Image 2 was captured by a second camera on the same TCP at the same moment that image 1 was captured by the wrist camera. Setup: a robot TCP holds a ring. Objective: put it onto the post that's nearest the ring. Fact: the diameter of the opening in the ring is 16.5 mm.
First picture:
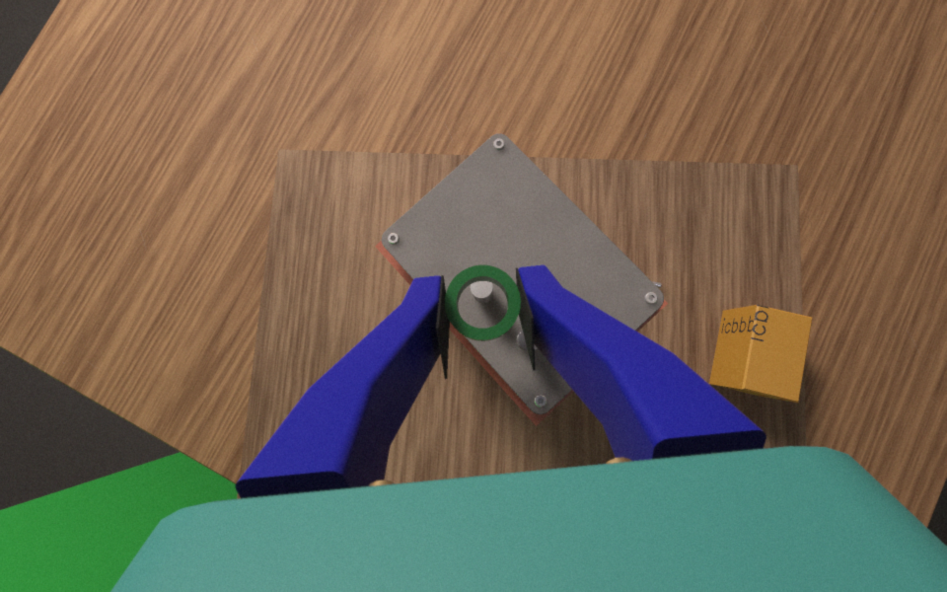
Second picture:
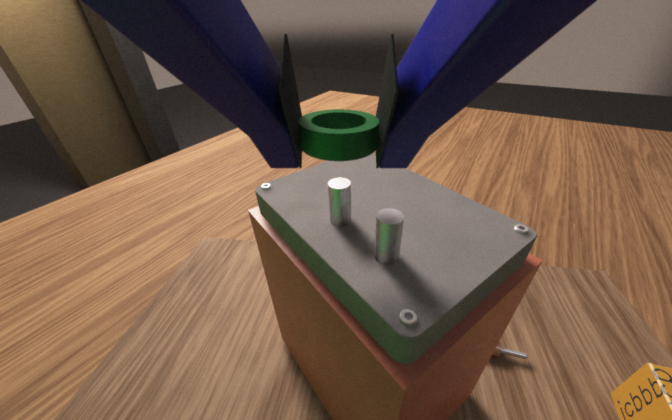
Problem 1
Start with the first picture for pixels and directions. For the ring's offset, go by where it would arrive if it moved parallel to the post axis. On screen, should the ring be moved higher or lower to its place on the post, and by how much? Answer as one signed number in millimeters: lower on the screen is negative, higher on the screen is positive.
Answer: +9 mm
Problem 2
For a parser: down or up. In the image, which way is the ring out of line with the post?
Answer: down
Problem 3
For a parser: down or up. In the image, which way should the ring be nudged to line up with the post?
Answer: up
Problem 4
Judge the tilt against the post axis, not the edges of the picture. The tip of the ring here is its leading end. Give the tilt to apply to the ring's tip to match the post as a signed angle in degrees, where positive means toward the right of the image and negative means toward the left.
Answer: +2°
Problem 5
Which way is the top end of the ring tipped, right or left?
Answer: It's tipped right.
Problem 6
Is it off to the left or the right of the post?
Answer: right
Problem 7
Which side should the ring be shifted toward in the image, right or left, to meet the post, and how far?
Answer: Left, 1 mm
